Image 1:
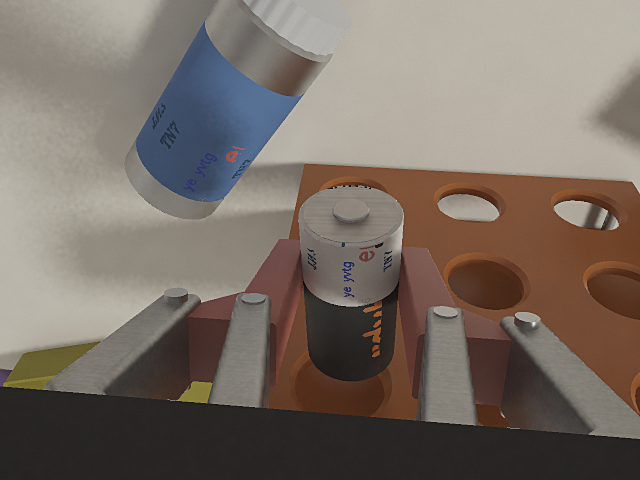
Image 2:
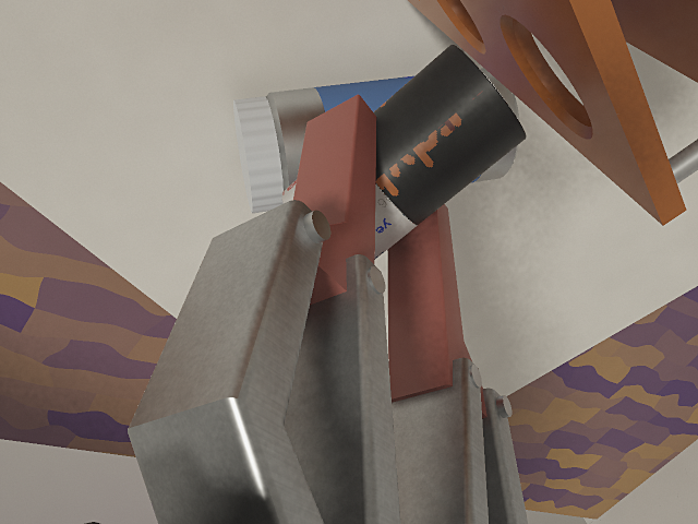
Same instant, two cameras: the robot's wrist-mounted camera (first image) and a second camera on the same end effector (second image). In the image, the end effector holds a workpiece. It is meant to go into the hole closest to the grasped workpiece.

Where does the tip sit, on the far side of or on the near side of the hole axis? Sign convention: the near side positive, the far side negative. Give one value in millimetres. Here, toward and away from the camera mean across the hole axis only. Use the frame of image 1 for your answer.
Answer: -5
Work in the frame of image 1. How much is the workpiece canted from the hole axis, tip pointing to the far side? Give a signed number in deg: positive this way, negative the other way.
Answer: 0
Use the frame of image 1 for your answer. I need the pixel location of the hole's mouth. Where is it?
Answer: (340, 381)
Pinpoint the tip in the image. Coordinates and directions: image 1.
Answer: (350, 347)
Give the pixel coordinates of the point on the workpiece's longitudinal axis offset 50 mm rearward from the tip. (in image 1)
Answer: (350, 212)
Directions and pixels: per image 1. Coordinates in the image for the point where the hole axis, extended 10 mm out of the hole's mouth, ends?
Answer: (341, 359)
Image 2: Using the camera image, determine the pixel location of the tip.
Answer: (489, 91)
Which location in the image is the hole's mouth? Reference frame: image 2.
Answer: (545, 78)
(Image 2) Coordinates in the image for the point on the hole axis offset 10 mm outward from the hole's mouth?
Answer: (505, 108)
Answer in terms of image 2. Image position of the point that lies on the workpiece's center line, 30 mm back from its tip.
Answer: (383, 179)
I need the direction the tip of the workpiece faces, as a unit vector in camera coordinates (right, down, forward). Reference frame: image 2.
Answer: [0.76, -0.61, -0.23]
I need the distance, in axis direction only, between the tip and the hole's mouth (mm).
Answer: 10 mm
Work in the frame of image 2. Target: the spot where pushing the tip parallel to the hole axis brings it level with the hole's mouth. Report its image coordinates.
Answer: (528, 60)
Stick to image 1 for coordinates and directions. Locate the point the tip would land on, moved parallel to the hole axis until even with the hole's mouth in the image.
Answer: (349, 368)
